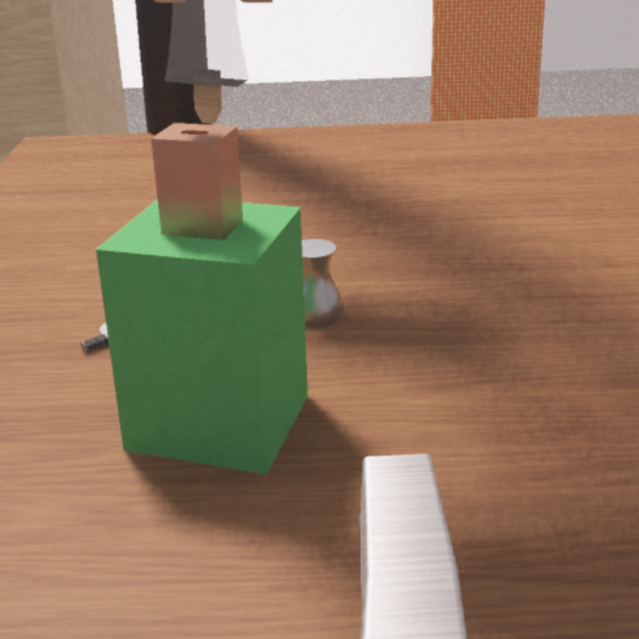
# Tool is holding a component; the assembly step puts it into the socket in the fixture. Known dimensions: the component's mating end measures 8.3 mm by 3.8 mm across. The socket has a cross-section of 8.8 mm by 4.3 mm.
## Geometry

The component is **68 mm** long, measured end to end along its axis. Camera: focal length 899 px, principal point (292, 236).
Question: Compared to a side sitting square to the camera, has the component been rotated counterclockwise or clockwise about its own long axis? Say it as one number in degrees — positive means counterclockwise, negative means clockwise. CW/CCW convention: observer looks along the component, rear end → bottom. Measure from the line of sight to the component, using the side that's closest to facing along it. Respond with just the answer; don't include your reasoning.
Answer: -23

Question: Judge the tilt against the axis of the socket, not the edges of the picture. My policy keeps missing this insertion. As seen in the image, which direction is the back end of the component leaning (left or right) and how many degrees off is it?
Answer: Right, 2 degrees

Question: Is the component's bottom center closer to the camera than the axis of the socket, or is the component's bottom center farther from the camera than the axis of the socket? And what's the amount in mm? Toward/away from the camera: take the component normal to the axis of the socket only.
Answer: closer, 2.5 mm
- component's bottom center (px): (208, 122)
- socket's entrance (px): (194, 132)
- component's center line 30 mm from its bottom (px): (205, 19)
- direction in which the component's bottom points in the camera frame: [0.00, 0.92, 0.38]
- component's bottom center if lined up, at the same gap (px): (193, 120)
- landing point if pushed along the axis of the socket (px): (209, 133)
